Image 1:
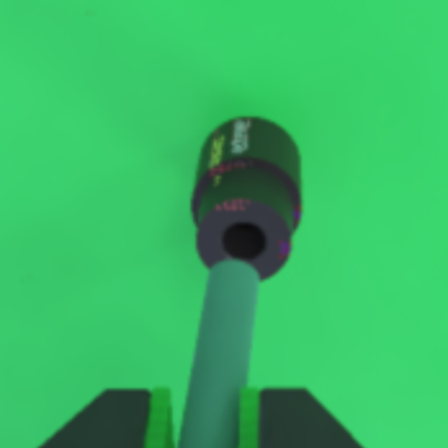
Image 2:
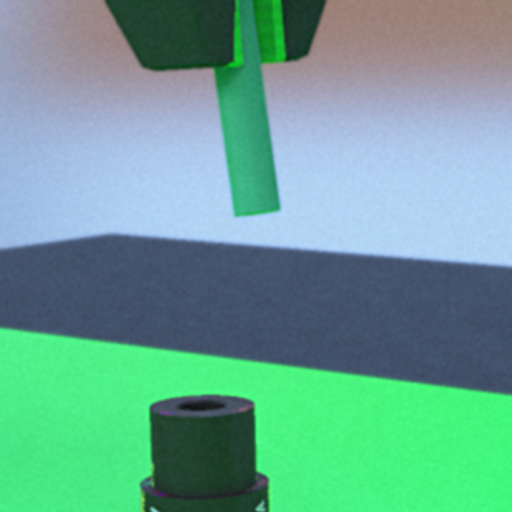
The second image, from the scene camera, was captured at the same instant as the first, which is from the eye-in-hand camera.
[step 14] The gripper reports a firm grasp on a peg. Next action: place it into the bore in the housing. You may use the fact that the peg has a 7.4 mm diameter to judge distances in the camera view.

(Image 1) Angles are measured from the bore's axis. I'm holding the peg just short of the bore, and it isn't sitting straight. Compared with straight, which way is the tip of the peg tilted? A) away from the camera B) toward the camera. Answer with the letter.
B

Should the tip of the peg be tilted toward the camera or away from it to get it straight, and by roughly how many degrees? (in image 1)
Away from the camera, 11.2°

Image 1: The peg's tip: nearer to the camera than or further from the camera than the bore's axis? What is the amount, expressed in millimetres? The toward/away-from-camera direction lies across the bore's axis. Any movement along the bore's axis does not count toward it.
Nearer, 13 mm

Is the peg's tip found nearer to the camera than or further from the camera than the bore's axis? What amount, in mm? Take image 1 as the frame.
Nearer, 13 mm

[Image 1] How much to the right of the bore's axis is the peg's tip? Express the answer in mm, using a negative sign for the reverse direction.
-1
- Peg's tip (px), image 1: (233,279)
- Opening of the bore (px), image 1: (243,242)
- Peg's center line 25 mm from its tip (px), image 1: (212,424)
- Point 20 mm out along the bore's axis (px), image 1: (238,307)
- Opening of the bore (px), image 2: (202,405)
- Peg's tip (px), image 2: (257,213)
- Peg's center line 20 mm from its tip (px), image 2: (239,84)
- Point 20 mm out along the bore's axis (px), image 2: (198,283)
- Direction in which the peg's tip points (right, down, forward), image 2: [0.14, 0.99, 0.04]
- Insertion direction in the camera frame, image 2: [0.01, 0.98, 0.19]
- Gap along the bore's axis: 32 mm
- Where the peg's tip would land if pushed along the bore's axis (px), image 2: (262,414)
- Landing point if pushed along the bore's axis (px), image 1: (242,178)

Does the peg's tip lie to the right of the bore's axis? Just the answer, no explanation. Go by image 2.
Yes
